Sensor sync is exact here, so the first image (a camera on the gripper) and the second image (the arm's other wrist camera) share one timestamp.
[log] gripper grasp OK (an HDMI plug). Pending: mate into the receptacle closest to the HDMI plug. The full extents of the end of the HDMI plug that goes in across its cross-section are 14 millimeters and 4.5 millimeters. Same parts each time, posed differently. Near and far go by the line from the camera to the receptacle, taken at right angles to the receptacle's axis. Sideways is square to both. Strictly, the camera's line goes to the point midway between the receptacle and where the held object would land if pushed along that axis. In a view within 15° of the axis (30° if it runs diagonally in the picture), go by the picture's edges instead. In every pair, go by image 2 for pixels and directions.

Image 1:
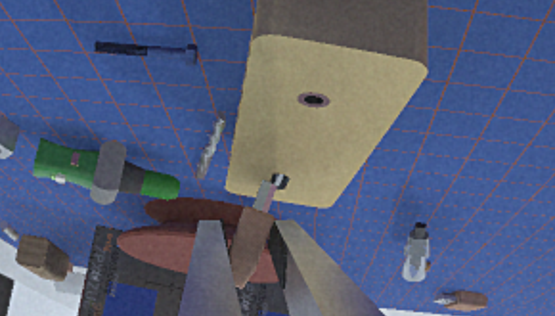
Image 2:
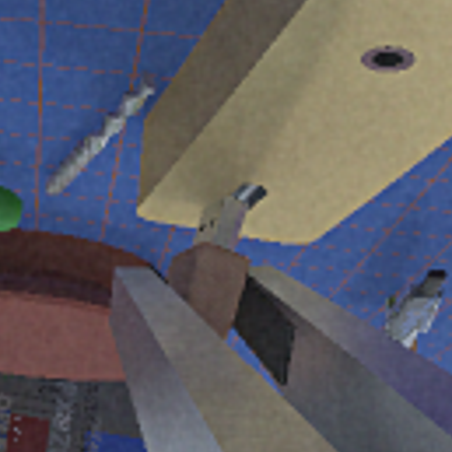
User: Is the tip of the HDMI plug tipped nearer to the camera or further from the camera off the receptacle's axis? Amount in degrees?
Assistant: nearer, 5°

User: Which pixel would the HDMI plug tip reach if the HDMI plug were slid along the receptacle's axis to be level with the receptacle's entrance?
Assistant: (227, 197)

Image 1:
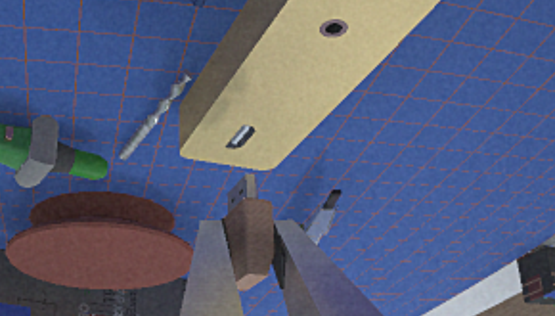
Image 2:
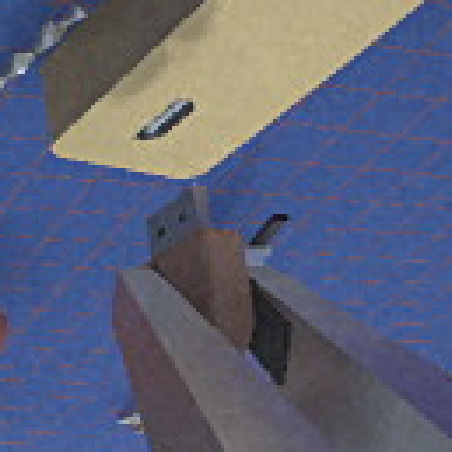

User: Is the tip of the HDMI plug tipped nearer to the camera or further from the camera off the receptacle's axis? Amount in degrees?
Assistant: 0°

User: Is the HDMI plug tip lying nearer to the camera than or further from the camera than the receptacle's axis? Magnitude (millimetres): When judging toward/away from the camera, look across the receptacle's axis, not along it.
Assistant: nearer, 0.2 mm

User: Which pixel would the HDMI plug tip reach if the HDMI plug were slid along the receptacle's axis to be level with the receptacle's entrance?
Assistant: (165, 120)

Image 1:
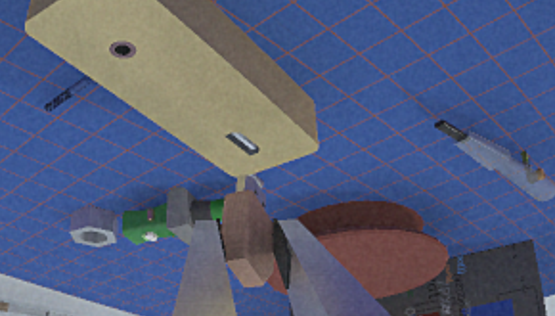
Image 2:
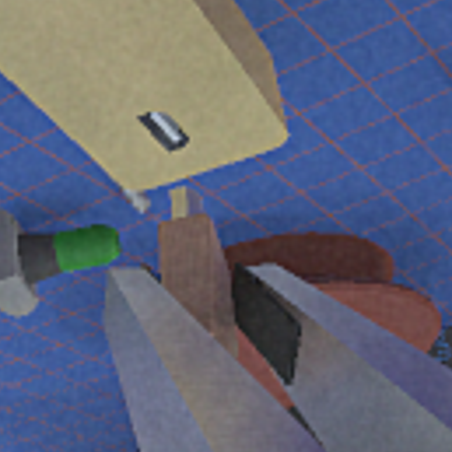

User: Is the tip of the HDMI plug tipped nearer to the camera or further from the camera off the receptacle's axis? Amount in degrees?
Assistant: further, 13°

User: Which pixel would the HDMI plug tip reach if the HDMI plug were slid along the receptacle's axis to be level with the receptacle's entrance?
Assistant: (179, 129)

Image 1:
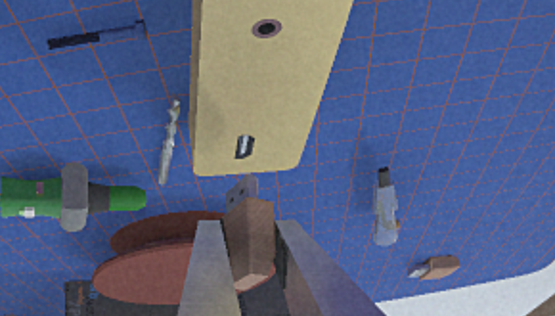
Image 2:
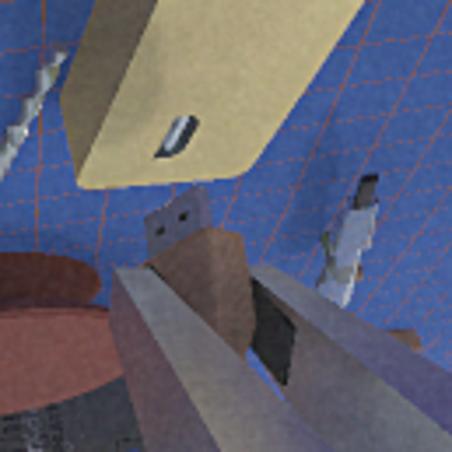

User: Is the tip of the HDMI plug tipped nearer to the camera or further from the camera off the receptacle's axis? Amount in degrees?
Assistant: further, 2°

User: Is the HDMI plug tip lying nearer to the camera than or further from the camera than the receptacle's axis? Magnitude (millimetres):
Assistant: further, 1.5 mm

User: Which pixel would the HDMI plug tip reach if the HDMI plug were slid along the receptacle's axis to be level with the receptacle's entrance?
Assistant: (164, 144)

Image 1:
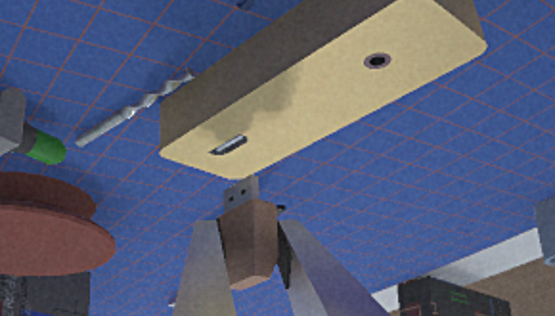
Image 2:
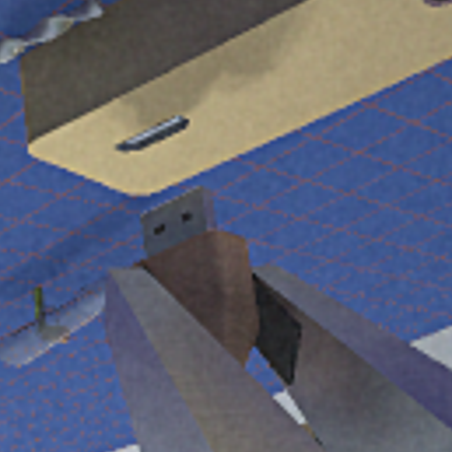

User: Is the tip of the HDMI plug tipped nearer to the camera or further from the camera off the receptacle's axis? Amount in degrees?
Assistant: 0°

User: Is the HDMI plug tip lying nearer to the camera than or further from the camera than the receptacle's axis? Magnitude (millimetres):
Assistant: further, 3.6 mm

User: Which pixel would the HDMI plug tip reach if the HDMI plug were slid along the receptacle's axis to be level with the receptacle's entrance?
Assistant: (168, 142)
